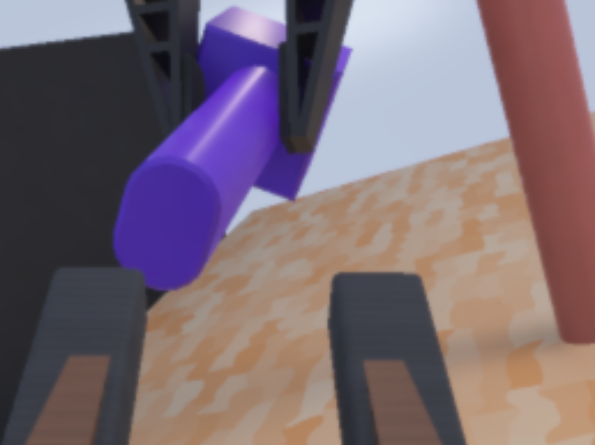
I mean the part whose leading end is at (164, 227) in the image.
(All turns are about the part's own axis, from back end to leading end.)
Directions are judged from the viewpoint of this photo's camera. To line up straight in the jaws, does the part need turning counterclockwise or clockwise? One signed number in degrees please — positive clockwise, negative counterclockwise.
-26
